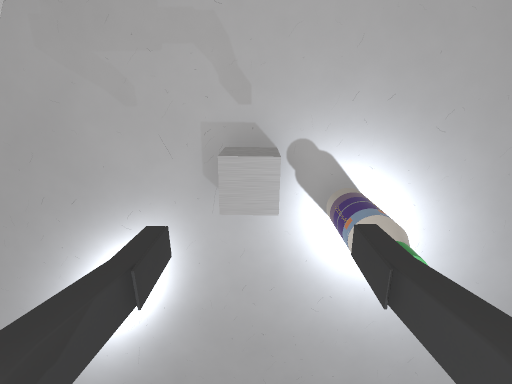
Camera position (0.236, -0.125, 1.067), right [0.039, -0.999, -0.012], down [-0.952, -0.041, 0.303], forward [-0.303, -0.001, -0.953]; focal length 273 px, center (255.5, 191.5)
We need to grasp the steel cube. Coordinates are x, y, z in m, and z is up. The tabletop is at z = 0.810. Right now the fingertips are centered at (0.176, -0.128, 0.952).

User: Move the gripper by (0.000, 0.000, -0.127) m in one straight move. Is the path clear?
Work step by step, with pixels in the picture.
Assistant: Path of the gripper's tip: (260, 240) to (260, 174)
Height above the table: 0.142 m to 0.016 m
Nothing is in the way.
Answer: Yes

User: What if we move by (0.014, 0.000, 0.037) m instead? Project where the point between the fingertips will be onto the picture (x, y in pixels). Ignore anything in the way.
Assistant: (263, 254)

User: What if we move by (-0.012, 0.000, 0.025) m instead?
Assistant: (259, 298)

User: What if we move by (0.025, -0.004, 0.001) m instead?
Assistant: (271, 190)

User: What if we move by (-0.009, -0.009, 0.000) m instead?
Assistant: (277, 257)
